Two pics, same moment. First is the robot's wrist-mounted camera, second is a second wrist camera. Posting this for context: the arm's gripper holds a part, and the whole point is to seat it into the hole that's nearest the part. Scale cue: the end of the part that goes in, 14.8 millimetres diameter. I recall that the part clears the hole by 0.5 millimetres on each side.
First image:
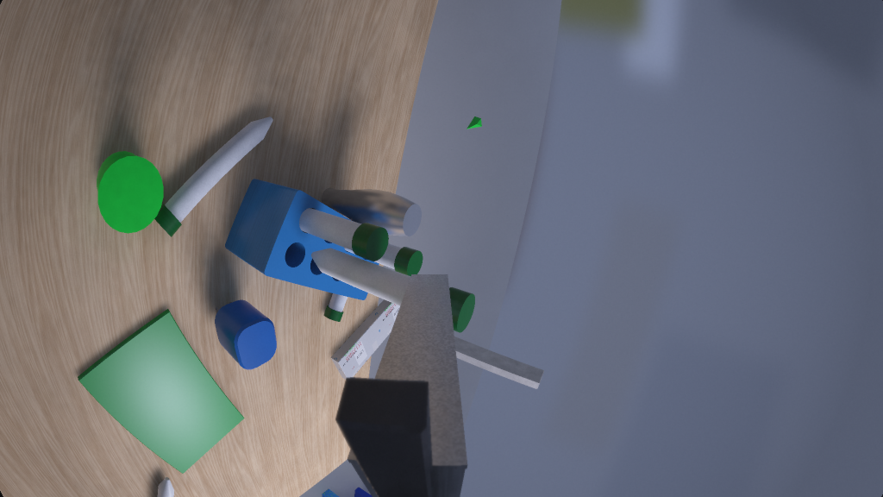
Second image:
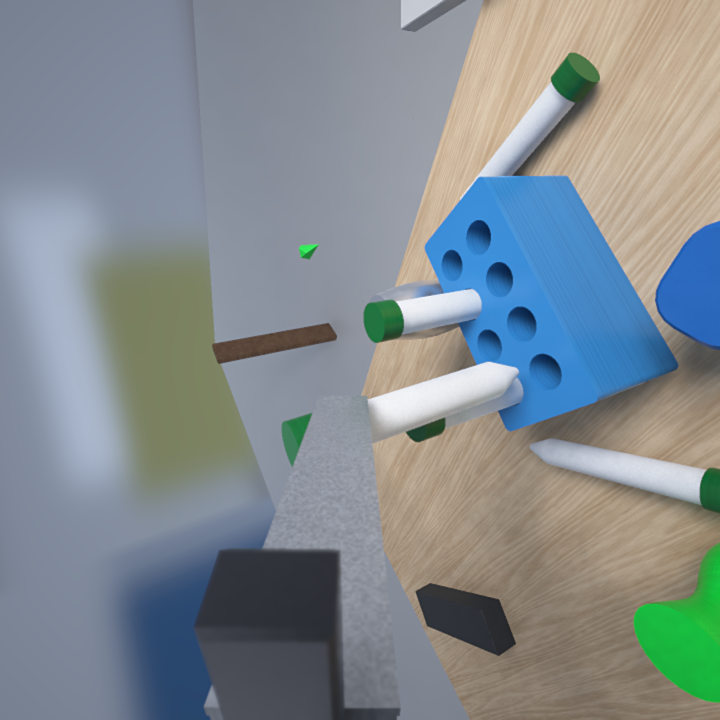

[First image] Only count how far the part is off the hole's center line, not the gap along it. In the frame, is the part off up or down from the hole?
up

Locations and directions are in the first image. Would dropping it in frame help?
Yes

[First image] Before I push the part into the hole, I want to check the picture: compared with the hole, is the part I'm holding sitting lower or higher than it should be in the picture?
higher

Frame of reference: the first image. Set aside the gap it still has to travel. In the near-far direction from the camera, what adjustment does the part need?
Move it nearer the camera.
